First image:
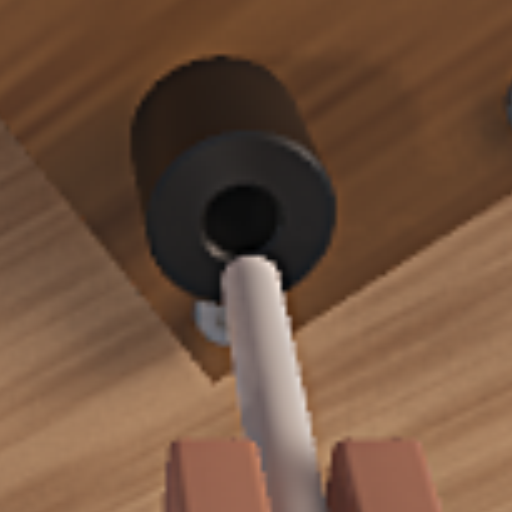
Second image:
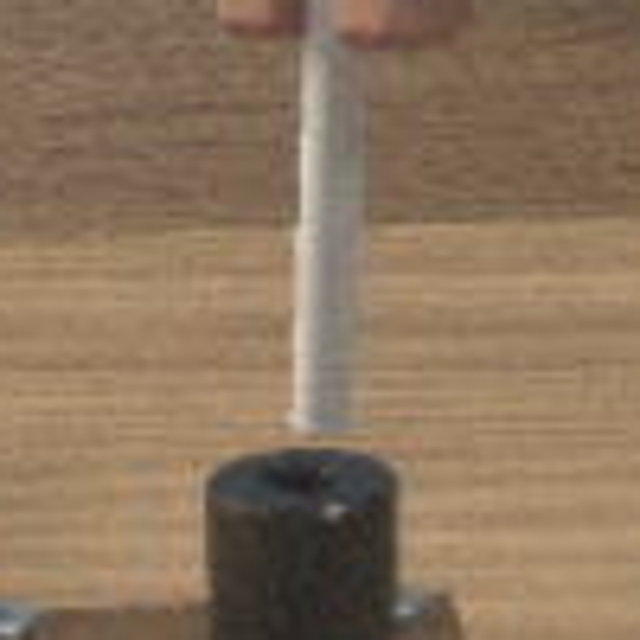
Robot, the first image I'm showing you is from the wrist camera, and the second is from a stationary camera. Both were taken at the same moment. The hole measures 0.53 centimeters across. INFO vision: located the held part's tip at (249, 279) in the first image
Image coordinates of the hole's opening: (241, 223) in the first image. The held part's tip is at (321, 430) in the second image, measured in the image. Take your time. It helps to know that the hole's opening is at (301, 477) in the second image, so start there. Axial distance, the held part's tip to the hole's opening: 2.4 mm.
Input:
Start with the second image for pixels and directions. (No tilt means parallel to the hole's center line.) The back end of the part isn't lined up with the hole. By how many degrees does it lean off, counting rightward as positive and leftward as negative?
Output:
+3°
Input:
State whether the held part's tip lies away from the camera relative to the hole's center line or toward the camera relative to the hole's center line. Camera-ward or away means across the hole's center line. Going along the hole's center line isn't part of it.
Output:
Away
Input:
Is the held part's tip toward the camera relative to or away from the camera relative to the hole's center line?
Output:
Away
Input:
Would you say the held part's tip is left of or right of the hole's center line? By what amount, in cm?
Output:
0.14 cm right
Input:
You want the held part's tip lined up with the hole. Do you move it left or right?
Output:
Left
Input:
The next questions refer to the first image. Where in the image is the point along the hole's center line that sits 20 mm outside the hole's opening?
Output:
(284, 357)
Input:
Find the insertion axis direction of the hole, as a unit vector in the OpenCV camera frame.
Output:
[0.00, -0.51, 0.86]
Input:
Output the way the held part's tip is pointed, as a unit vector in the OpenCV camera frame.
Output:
[0.06, -0.51, 0.86]
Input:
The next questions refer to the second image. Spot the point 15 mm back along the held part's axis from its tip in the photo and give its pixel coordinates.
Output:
(329, 222)
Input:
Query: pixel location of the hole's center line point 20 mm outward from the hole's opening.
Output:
(297, 195)
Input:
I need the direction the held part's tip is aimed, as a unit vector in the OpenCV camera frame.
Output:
[0.03, 0.90, 0.44]
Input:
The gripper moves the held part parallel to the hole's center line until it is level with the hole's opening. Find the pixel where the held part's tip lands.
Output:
(321, 463)
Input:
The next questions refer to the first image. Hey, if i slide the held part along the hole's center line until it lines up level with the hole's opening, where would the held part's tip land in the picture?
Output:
(245, 264)
